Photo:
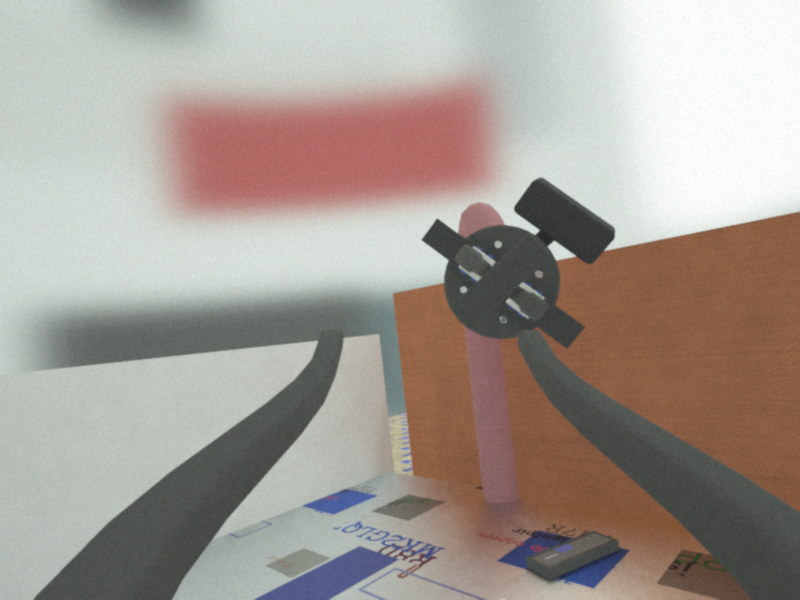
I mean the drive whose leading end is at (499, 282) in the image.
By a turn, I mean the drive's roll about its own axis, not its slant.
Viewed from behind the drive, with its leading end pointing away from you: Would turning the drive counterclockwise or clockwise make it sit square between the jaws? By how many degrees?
10° clockwise
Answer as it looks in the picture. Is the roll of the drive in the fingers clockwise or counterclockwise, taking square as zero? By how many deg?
10° clockwise
